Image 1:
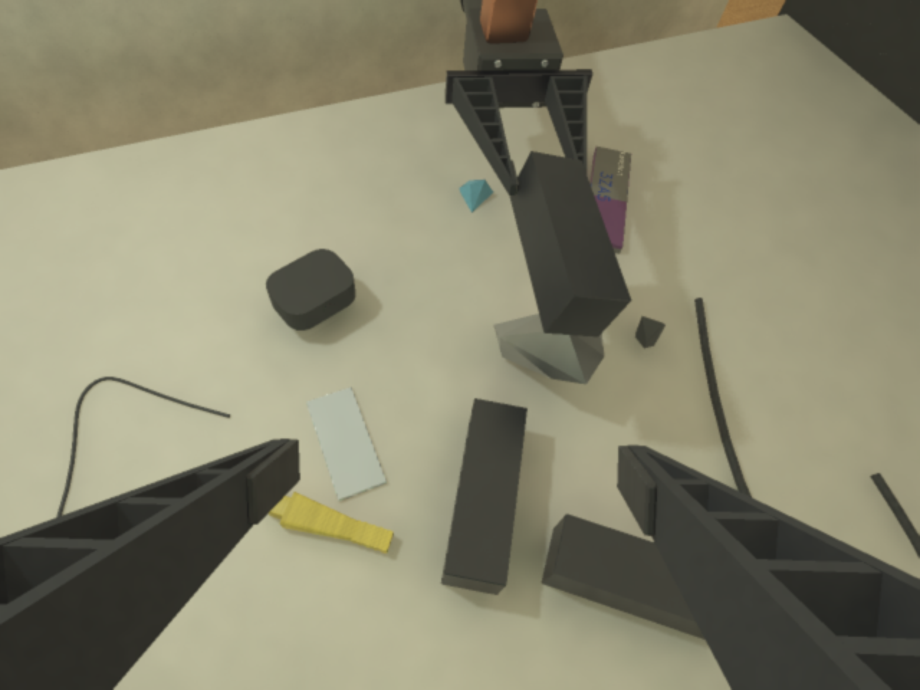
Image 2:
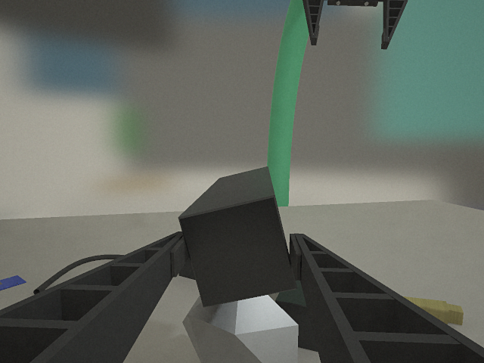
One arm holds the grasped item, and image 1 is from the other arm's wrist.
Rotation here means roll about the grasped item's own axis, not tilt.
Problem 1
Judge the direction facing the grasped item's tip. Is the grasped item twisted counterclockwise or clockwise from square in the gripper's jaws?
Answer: clockwise

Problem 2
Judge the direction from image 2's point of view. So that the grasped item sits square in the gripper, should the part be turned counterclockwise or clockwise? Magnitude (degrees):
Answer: clockwise, 14°

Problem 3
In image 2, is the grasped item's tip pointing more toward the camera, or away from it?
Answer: away

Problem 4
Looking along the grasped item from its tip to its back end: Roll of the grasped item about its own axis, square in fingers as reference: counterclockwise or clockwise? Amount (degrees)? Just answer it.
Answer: clockwise, 14°
